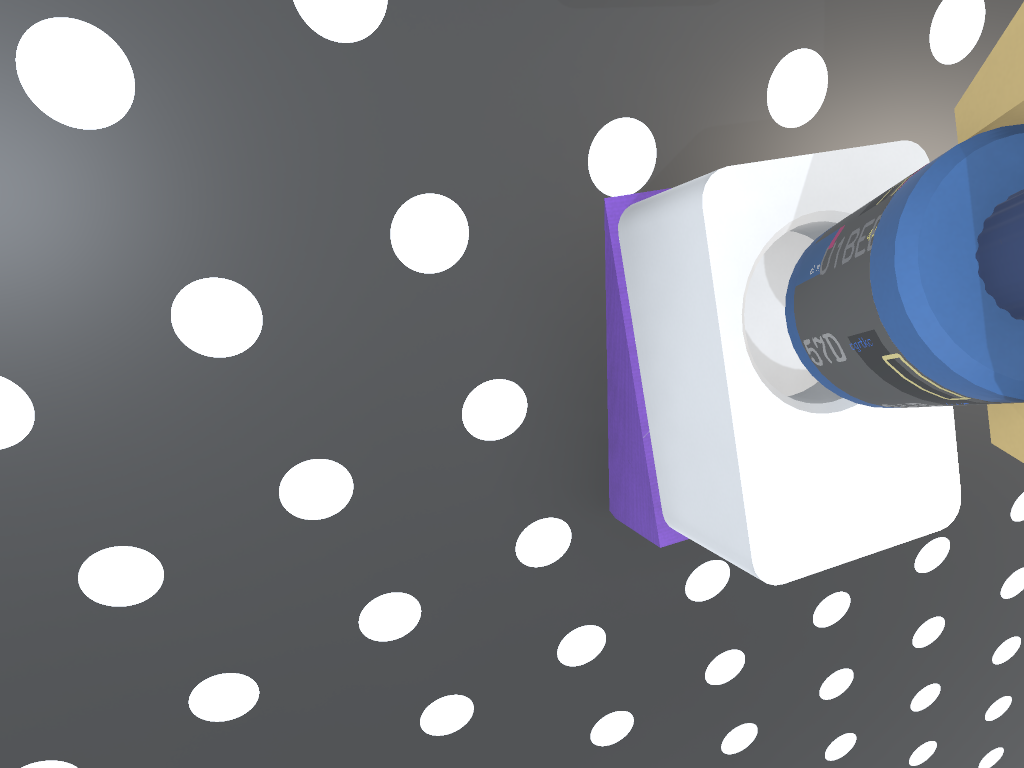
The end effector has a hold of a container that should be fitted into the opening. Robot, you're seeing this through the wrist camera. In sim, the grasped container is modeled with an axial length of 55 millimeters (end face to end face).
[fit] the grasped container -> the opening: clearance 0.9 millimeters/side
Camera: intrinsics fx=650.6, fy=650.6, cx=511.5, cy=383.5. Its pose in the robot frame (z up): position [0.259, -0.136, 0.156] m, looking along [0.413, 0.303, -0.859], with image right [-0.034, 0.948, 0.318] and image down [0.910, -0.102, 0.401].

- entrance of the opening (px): x=829, y=313
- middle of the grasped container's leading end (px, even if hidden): x=878, y=311
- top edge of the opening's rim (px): x=830, y=219
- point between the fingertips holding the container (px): x=993, y=272
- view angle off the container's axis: 29 degrees
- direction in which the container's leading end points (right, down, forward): [0.03, 0.06, 1.00]
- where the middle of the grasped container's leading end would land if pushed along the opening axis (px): x=829, y=313
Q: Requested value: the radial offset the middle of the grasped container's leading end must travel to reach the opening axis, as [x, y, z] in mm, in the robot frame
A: [0.0, 0.0, 0.0]
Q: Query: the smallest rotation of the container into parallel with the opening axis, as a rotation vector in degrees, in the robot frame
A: [-16, 10, -5]
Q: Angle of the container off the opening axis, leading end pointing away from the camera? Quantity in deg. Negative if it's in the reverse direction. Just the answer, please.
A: +17
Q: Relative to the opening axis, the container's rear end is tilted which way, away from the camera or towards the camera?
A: towards
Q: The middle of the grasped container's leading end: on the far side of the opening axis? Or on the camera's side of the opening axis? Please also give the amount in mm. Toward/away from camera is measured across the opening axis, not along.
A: 0 mm
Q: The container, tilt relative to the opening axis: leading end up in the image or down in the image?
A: down
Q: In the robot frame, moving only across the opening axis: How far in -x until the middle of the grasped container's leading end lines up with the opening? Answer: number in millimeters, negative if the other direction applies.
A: 0
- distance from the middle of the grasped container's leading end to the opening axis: 0 mm
